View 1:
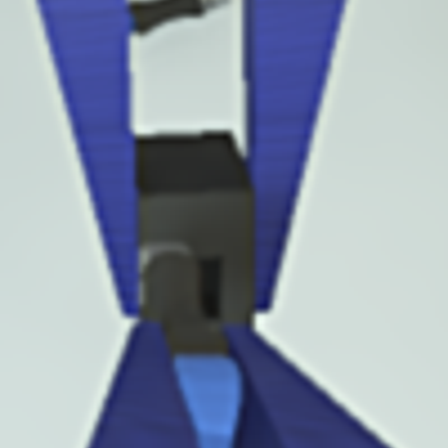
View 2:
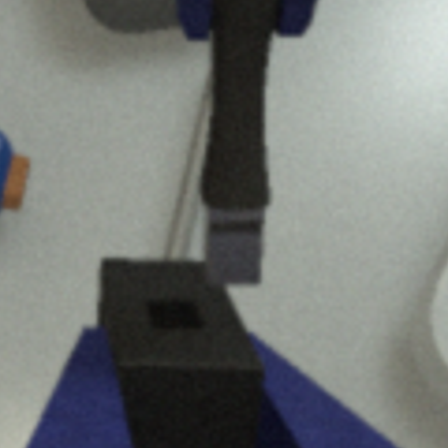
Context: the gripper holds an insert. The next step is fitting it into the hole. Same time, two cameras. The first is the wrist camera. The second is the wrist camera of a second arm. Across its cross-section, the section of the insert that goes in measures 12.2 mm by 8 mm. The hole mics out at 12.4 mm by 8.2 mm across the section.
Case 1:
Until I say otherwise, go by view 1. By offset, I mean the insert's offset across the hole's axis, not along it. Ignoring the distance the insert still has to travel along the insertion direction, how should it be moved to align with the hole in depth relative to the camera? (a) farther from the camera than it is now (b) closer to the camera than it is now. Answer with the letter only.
a
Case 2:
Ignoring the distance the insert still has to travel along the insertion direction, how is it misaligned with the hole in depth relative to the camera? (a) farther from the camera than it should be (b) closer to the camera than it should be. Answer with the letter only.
b
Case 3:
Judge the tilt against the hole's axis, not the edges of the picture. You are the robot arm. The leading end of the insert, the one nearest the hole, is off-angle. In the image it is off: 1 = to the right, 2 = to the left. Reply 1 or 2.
2
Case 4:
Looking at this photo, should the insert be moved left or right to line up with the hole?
It should be moved right.
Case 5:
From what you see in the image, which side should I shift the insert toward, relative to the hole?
The right
